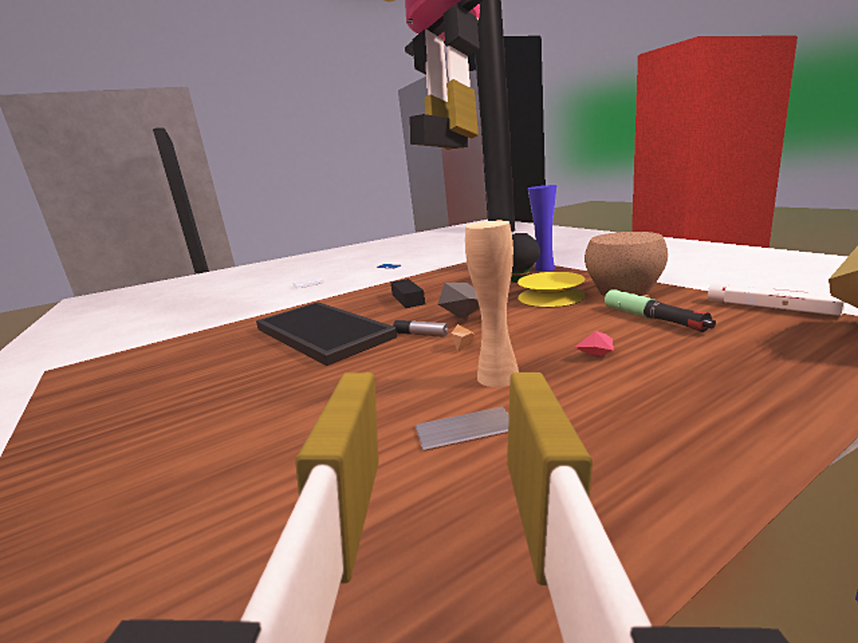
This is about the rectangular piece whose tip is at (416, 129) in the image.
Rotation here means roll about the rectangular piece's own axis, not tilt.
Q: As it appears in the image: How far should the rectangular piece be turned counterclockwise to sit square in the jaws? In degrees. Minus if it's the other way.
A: +15.8

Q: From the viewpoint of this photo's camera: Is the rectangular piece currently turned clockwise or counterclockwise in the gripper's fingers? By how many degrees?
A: 15.8 degrees clockwise

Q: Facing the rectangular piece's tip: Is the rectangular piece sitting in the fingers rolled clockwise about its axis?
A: Yes

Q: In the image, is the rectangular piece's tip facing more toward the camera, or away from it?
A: Toward
